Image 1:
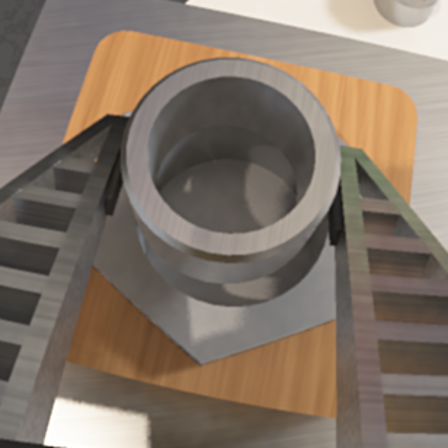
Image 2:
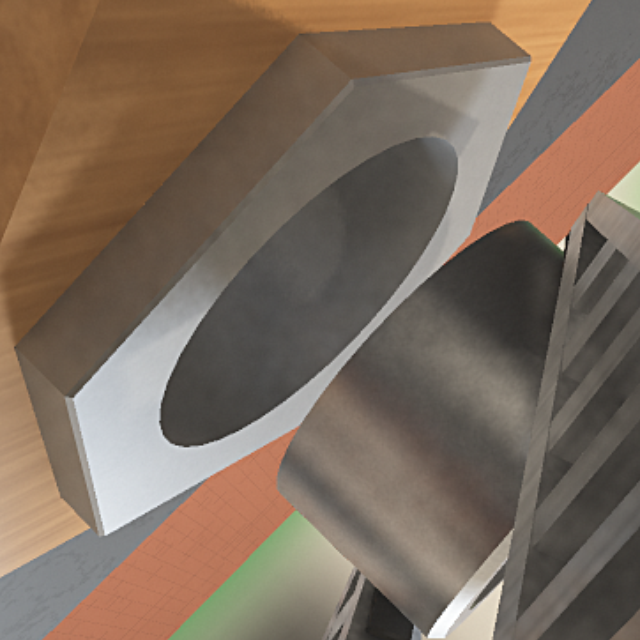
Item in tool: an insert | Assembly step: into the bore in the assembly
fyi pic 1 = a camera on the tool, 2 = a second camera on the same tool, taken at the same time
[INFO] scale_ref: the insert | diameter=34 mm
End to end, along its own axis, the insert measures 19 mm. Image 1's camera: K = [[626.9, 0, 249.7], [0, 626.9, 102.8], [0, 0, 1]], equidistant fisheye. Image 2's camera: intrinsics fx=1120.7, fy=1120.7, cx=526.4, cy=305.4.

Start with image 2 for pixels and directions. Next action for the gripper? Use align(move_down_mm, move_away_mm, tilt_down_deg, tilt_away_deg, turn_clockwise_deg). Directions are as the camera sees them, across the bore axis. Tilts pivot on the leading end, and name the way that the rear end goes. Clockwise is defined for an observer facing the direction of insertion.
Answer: align(1.4, 1.1, 0, 0, 0)

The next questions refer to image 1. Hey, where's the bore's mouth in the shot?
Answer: (233, 209)

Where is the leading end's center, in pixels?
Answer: (226, 190)

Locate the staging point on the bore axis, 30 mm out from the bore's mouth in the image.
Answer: (243, 153)

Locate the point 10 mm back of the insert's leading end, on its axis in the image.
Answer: (229, 172)

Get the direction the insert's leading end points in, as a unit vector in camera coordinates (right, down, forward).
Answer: [-0.08, 0.44, 0.90]

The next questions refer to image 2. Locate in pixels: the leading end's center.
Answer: (412, 360)

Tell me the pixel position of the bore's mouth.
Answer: (320, 296)

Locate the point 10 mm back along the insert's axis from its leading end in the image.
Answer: (490, 432)

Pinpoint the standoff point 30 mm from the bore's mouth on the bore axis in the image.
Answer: (552, 509)

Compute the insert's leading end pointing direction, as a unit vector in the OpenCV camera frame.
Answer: [-0.74, -0.65, 0.18]

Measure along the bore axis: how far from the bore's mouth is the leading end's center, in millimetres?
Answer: 11 mm

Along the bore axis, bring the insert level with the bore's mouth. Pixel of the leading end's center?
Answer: (327, 283)

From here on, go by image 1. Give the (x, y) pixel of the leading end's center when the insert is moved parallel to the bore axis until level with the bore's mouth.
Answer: (224, 208)
